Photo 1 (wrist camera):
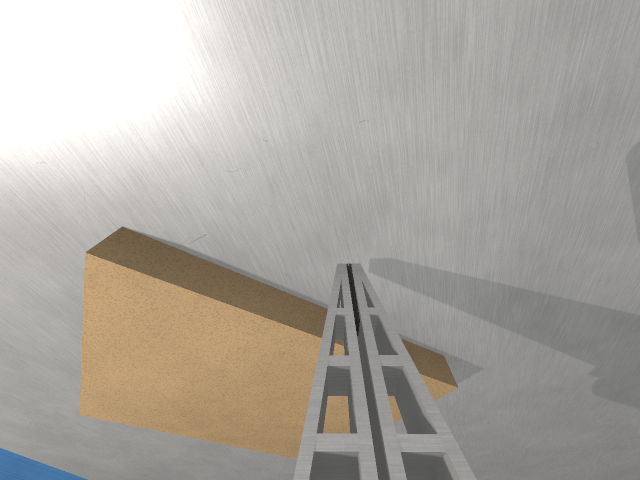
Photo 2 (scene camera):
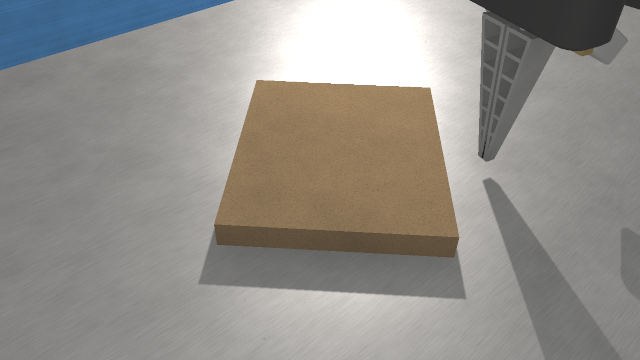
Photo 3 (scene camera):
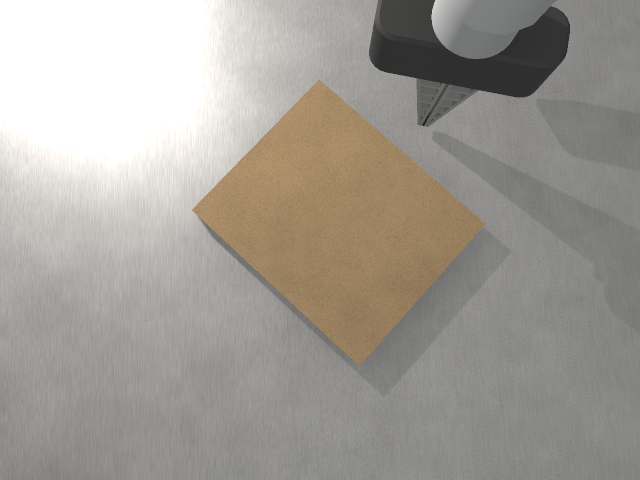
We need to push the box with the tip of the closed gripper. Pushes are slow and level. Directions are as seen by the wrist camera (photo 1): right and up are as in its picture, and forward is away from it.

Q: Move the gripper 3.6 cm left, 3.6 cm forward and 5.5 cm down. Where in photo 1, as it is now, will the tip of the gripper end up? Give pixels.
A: [281, 354]

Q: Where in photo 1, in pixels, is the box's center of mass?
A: [255, 386]

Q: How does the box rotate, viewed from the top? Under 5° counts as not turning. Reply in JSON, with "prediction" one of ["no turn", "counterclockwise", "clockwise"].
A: {"prediction": "no turn"}

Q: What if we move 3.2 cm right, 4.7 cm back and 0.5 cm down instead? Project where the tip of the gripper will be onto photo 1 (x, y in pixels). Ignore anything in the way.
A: [498, 316]

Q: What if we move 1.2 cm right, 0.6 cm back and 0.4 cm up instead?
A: [378, 263]

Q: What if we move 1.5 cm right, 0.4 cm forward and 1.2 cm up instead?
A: [379, 243]

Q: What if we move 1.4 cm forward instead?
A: [344, 267]
